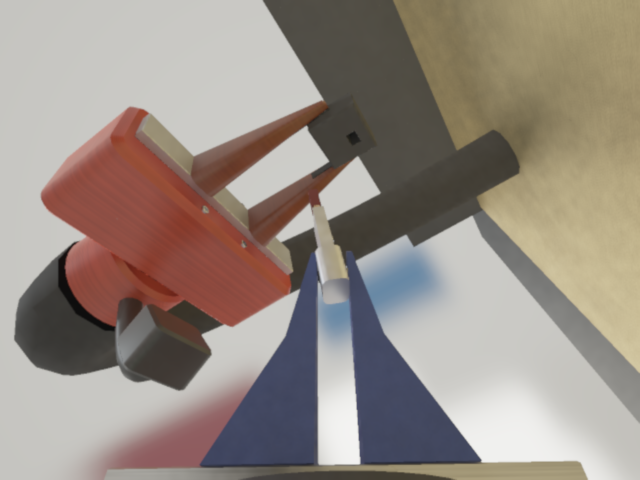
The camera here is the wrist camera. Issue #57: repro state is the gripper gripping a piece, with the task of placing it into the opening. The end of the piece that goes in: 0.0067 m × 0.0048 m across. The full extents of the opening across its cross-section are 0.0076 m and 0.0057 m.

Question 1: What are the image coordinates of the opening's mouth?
x=353, y=138

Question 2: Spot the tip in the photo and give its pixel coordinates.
x=312, y=193

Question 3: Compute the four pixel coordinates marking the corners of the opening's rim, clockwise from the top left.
x=345, y=136, x=354, y=130, x=361, y=141, x=352, y=146

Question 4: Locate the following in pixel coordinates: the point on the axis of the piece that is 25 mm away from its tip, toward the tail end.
x=319, y=222

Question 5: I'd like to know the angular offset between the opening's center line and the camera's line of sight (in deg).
29°

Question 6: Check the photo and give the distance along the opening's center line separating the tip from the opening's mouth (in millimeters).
30 mm

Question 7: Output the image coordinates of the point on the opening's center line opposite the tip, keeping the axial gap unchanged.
x=361, y=167

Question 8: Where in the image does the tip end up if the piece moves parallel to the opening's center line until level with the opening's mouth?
x=310, y=163

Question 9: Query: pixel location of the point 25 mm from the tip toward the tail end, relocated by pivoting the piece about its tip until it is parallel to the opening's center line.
x=315, y=224

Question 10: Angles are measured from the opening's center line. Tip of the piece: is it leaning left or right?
Left.

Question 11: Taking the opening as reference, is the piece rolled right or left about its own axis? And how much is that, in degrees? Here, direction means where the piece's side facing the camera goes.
right, 29°

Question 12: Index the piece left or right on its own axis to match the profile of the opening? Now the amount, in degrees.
left, 29°

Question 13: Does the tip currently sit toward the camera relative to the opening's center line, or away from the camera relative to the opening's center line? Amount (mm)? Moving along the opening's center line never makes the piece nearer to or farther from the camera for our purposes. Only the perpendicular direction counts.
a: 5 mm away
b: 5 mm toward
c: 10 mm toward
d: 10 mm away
d

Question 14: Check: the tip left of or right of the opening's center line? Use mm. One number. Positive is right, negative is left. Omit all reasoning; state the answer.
-27

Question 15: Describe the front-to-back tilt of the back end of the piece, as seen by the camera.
Leaning toward the camera

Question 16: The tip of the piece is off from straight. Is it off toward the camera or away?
away

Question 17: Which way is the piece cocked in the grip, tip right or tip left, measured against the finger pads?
left

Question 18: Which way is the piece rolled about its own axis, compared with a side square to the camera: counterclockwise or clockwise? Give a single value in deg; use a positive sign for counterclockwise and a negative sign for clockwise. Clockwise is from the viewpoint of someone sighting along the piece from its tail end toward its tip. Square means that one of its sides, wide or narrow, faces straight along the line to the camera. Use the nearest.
-7

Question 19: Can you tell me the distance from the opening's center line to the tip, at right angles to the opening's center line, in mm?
29 mm
